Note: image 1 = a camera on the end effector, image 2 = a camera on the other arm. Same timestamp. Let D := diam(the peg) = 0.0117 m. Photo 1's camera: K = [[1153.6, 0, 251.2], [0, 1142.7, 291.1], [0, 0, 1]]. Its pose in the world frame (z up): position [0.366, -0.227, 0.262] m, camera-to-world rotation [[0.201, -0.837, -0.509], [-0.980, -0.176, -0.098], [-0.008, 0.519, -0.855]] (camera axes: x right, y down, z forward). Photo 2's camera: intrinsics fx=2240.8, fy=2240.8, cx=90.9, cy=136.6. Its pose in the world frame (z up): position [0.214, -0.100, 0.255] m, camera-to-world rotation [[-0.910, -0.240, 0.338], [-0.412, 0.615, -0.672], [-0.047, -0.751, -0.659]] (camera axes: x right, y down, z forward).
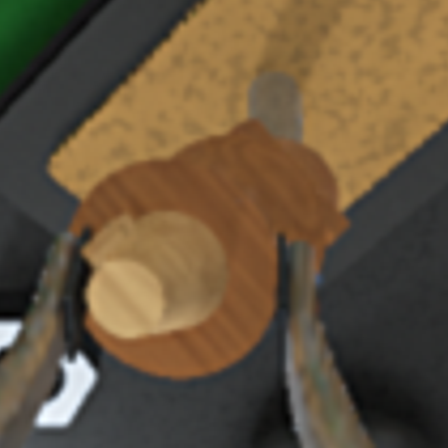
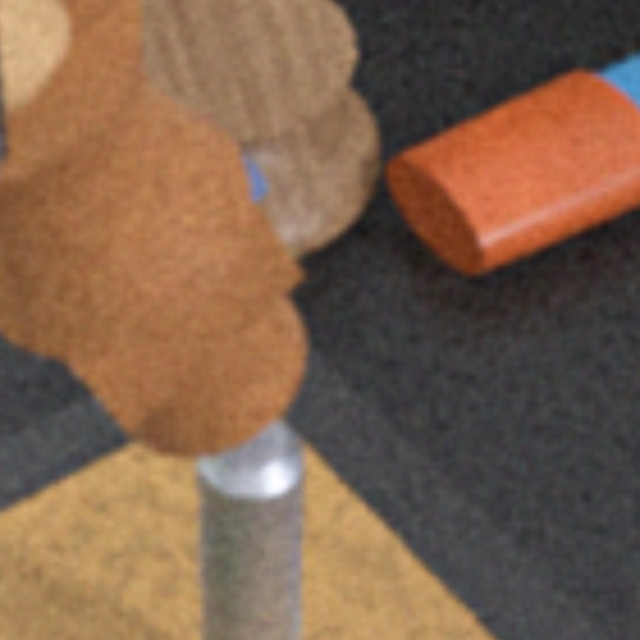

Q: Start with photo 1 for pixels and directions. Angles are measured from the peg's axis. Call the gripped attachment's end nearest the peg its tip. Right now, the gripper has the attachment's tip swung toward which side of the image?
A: Right
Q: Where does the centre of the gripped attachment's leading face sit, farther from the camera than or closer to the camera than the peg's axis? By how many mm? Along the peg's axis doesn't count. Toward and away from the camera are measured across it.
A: Closer, 4.8 mm
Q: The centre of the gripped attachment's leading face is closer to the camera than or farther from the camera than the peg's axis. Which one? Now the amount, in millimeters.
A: Closer, 4.8 mm
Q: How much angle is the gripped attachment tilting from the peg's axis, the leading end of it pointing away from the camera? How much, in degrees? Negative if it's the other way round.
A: 18
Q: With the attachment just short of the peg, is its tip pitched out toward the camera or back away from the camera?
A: Back away from the camera
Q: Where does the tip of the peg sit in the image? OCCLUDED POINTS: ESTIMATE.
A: (276, 196)
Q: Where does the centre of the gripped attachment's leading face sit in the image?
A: (278, 200)
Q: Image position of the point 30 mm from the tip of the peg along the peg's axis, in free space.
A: (278, 277)
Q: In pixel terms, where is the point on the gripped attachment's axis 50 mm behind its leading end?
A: (186, 259)
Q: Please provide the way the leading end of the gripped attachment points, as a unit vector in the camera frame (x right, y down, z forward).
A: [0.27, -0.24, 0.93]
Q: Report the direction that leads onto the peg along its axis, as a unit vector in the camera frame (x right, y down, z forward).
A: [0.01, -0.52, 0.86]
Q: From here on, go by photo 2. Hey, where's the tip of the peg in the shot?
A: (250, 442)
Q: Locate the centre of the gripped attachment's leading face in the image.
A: (206, 366)
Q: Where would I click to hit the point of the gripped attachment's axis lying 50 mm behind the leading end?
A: (16, 97)
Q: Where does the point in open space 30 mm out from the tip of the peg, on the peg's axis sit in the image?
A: (250, 243)
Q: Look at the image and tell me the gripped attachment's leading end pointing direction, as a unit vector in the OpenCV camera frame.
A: [0.38, 0.55, 0.74]
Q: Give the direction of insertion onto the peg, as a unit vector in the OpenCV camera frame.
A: [0.05, 0.75, 0.66]
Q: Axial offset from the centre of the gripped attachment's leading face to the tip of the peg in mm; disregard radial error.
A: 11.0 mm
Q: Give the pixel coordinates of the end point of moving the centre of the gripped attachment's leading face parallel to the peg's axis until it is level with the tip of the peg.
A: (207, 435)
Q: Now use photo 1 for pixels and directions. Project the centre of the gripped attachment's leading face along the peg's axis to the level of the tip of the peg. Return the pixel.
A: (277, 173)
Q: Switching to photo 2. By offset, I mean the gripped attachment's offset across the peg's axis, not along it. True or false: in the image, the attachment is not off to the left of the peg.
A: False
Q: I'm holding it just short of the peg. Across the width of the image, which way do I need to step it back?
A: To the right.
